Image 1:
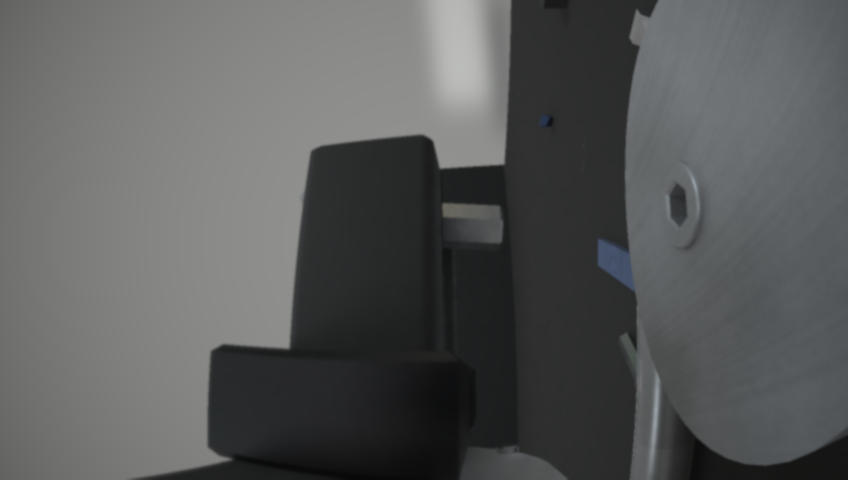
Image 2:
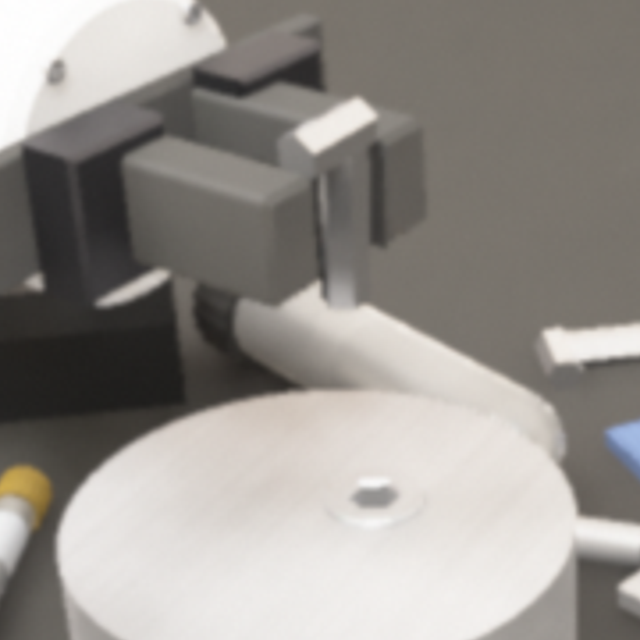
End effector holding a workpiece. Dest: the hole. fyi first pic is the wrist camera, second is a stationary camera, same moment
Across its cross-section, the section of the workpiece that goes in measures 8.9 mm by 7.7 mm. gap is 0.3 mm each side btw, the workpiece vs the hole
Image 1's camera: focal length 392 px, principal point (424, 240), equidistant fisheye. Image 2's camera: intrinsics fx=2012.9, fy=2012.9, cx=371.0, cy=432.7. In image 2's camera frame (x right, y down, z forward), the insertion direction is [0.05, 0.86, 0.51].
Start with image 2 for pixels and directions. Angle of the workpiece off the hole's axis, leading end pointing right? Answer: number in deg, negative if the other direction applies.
-2
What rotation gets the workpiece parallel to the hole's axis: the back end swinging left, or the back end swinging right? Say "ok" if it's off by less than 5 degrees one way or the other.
ok
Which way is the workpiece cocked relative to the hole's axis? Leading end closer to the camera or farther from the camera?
Farther
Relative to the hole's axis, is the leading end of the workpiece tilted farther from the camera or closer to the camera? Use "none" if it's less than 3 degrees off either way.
Farther
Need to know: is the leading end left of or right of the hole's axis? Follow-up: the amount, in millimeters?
Left, 2.9 mm
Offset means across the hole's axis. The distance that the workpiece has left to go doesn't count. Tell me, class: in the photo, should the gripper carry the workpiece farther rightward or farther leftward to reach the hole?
It should carry it farther rightward.
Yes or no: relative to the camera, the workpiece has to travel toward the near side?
Yes
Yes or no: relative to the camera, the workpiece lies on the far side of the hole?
Yes
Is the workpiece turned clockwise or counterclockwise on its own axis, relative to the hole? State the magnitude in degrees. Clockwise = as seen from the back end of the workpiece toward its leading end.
Clockwise, 10 degrees
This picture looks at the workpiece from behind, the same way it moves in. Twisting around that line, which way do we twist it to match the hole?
Counterclockwise.
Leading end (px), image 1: (501, 228)
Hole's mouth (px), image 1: (676, 205)
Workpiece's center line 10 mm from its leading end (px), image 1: (450, 226)
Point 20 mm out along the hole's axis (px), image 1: (591, 208)
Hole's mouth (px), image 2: (374, 493)
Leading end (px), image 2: (345, 300)
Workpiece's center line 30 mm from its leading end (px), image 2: (342, 148)
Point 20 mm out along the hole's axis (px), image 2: (368, 399)
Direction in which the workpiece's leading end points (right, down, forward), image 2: [0.01, 0.81, 0.59]
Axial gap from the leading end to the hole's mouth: 39.1 mm
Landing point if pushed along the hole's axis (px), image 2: (358, 489)
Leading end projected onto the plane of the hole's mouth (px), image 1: (680, 219)
